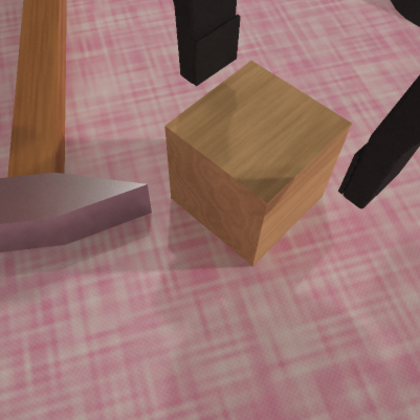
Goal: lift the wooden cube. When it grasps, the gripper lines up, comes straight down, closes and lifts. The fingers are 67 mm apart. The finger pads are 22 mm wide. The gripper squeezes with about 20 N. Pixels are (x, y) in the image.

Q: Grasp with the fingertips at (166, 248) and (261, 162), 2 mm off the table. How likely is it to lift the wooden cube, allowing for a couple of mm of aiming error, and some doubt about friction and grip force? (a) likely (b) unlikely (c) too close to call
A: b
